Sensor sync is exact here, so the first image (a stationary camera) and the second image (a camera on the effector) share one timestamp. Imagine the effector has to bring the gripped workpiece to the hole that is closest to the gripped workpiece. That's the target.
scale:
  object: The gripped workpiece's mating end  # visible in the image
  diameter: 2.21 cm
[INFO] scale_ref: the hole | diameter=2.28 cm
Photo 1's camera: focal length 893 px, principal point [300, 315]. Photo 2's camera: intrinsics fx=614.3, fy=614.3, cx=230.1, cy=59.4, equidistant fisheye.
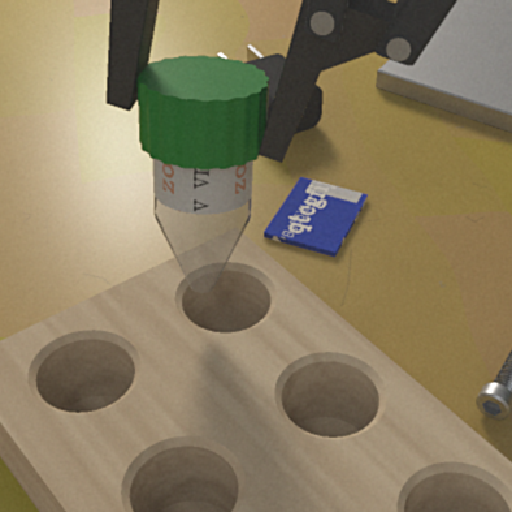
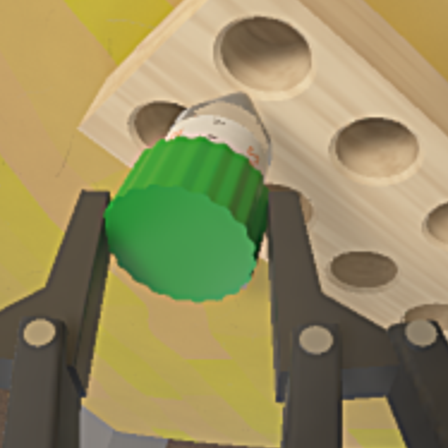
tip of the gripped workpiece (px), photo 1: [202, 286]
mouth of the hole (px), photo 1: [226, 296]
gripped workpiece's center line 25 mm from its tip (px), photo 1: [202, 193]
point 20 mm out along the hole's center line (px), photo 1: [224, 235]
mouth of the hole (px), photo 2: [264, 60]
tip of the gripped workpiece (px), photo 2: [240, 101]
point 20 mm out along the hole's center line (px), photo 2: [248, 114]
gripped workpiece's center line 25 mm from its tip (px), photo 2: [215, 160]
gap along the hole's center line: 8.6 mm
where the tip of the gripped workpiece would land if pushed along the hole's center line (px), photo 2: [247, 79]
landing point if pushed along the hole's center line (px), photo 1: [203, 311]
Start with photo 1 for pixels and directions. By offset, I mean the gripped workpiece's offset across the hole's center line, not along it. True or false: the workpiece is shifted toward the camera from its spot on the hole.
True
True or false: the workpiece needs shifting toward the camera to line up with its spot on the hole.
False
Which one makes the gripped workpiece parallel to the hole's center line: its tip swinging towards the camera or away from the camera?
away
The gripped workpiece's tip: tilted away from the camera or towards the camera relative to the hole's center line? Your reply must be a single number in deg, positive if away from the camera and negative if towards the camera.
-11
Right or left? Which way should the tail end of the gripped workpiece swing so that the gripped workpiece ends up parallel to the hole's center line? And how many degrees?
3 degrees left
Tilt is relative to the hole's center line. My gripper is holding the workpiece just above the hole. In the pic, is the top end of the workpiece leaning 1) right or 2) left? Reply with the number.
1
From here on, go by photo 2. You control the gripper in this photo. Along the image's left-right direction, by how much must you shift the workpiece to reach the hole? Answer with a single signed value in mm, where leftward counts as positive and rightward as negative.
-2.5 mm
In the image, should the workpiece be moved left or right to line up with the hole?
Right
